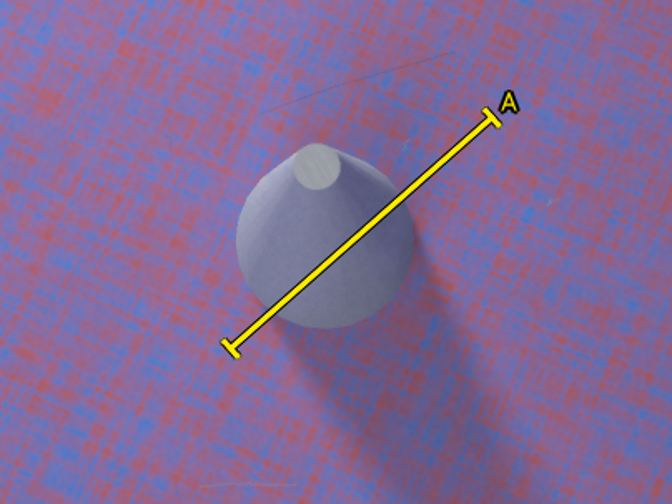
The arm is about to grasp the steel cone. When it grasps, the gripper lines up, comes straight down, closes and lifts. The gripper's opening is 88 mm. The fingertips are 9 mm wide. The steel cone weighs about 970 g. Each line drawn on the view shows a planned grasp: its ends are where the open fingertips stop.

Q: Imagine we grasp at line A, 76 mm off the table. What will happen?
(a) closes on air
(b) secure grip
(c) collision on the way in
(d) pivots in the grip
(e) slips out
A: e
